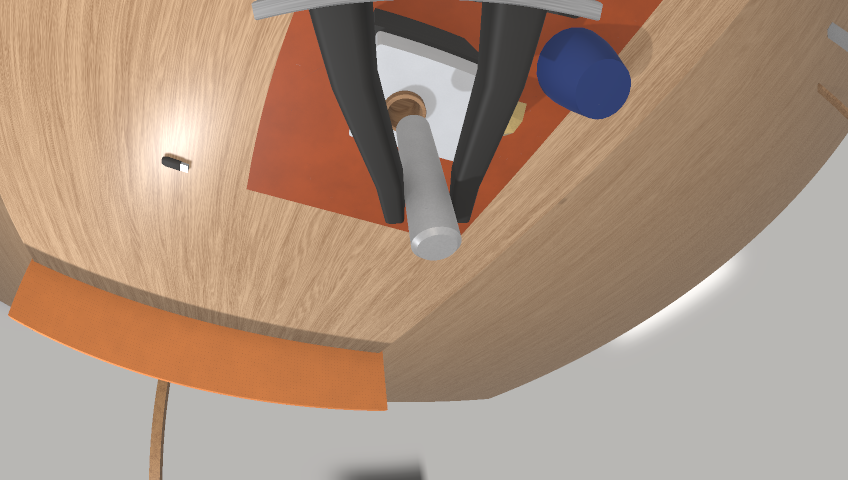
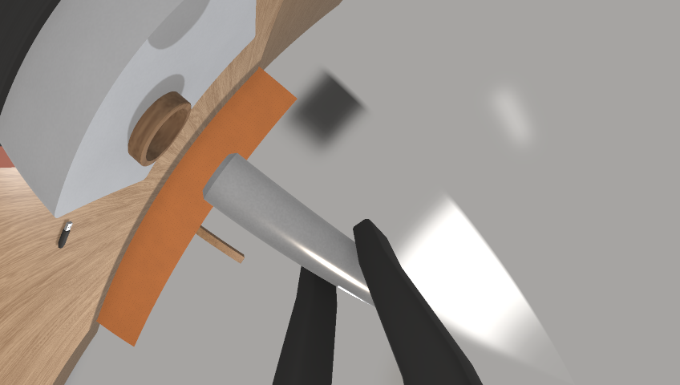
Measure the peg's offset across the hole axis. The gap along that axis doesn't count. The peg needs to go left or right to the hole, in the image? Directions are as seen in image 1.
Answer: Left

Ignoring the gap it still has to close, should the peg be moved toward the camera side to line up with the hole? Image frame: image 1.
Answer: No

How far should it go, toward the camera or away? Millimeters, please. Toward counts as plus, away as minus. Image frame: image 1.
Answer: -2.5 mm

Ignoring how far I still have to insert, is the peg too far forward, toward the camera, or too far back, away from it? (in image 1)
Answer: It's too far forward.
